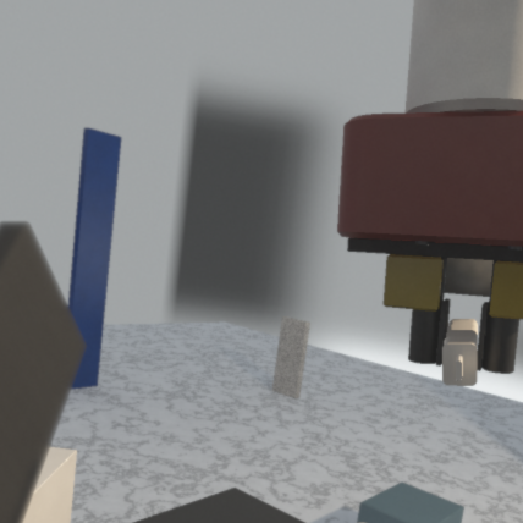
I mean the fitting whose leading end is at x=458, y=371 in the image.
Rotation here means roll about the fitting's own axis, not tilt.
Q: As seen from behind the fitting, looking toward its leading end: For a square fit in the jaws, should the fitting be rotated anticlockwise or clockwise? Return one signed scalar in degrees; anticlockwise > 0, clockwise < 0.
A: +5.1
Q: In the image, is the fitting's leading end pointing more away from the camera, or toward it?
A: Toward
